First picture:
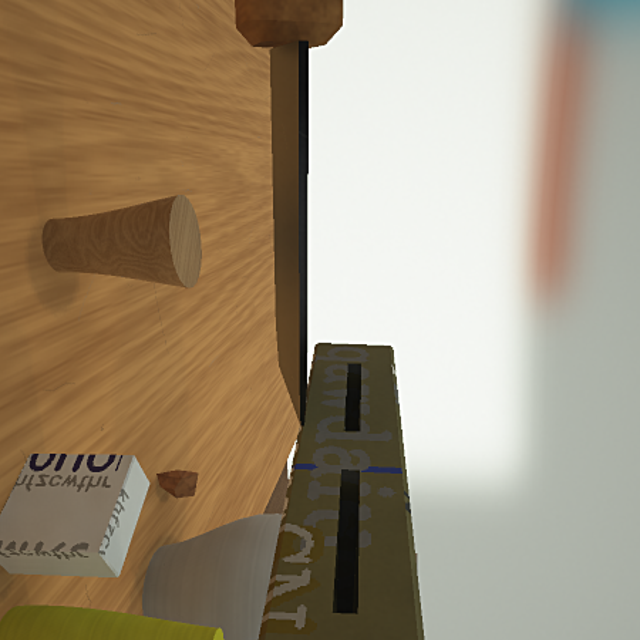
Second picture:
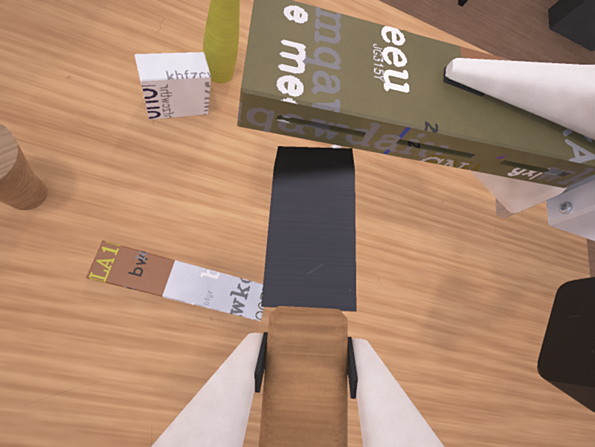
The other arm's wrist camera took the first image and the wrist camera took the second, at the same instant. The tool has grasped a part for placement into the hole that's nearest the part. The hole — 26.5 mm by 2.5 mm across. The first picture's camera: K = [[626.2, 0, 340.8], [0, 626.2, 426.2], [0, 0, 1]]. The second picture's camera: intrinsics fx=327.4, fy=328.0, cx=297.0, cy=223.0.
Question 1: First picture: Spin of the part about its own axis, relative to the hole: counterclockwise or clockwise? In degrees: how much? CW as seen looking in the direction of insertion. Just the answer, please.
Counterclockwise, 15°
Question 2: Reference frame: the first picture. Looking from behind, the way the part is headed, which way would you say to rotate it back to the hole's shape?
Clockwise.
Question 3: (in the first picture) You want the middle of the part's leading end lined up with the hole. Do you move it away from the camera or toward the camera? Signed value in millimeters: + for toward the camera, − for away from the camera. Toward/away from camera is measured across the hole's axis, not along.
-0.5
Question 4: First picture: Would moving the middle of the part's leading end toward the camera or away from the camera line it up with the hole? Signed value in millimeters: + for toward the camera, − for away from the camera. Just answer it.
-0.5
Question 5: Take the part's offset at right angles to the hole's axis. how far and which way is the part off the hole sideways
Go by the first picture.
10.7 mm left
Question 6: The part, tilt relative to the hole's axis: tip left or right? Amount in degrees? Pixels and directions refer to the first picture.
0°
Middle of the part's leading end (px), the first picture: (290, 392)
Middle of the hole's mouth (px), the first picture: (353, 393)
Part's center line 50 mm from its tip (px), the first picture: (286, 46)
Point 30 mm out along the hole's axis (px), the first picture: (361, 209)
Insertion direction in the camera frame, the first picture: [-0.03, 0.88, 0.48]
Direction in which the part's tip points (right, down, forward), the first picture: [-0.03, 0.88, 0.48]
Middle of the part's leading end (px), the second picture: (314, 147)
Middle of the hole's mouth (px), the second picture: (321, 126)
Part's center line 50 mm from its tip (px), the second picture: (308, 308)
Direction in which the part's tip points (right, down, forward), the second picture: [0.05, -0.93, 0.36]
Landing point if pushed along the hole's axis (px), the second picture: (315, 147)
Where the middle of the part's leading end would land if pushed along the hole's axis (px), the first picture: (290, 393)
